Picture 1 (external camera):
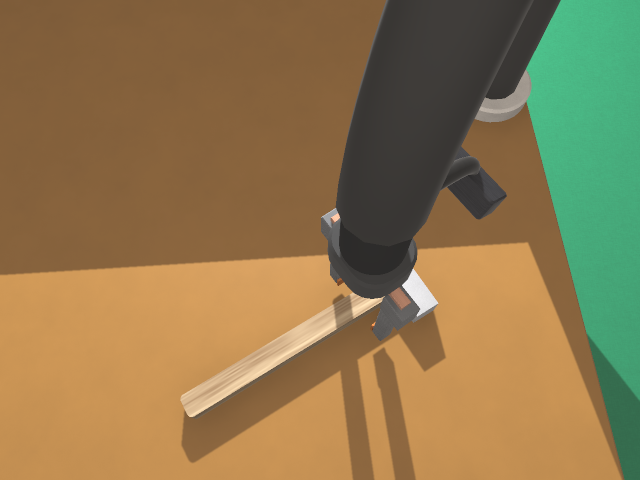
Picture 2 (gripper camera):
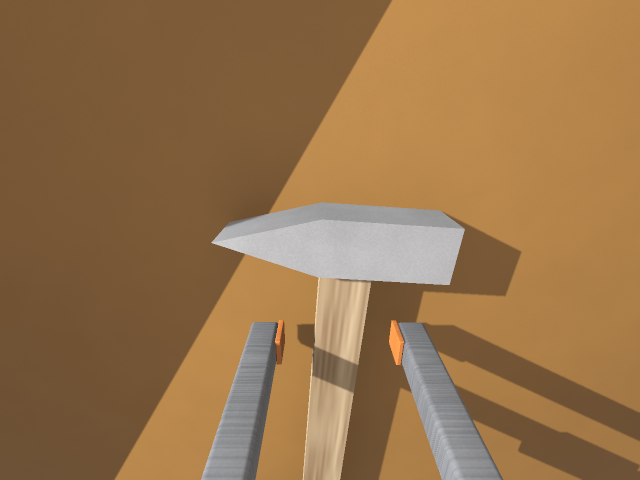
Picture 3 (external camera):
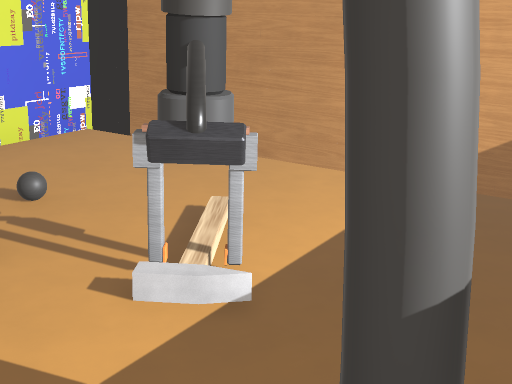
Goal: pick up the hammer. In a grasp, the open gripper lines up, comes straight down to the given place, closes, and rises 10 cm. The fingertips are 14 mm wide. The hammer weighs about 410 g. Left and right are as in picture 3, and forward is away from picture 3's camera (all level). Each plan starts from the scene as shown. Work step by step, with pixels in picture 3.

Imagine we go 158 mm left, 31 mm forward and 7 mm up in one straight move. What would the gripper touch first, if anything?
Path of the gripper's tip: [195, 261] to [28, 237]
Height above the table: 12 mm to 19 mm
After 15 mm, a finger hits the hammer at [209, 251].
Answer: The hammer

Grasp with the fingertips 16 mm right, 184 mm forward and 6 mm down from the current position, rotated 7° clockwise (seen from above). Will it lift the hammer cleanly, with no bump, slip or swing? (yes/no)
Open fingertips: [200, 206] and [245, 209]
Their height above the table: 6 mm
Way in: clear.
The fingers overlap it by 13 mm from their tips.
Width at the pads: 22 mm
Once gripped, the pads press on it head-on.
Weight: about 410 g
Center of mass: [186, 275], 217 mm horizontally from the middle of where it's gripped
That's more twist than the pads can resist.
Answer: no

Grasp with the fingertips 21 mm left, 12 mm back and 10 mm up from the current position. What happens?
Open fingertips: [141, 254] and [200, 256]
Their height above the table: 22 mm
Way in: clear.
Between the pads: nothing. They close 3 mm short of it.
Answer: The fingers miss it, and close on air.

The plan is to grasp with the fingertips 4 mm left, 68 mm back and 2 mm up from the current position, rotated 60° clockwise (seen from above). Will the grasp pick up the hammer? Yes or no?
Open fingertips: [171, 279] and [197, 304]
Their height above the table: 14 mm
Way in: a finger hits the hammer at [159, 262].
Answer: No

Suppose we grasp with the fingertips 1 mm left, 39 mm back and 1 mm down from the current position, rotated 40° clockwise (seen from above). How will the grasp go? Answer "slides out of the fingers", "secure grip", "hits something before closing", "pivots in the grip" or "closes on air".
Open fingertips: [169, 272] and [213, 289]
Their height above the table: 11 mm
Way in: a finger hits the hammer at [219, 272].
Answer: hits something before closing

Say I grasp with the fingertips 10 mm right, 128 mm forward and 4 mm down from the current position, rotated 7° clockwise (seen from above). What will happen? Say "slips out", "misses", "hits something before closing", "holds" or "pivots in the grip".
Open fingertips: [191, 219] and [238, 222]
Their height above the table: 8 mm
Way in: clear.
The fingers overlap it by 10 mm from their tips.
Width at the pads: 22 mm
Once gripped, the pads press on it head-on.
Weight: about 410 g
Center of mass: [186, 275], 161 mm horizontally from the middle of where it's gripped
That's more twist than the pads can resist.
Answer: pivots in the grip
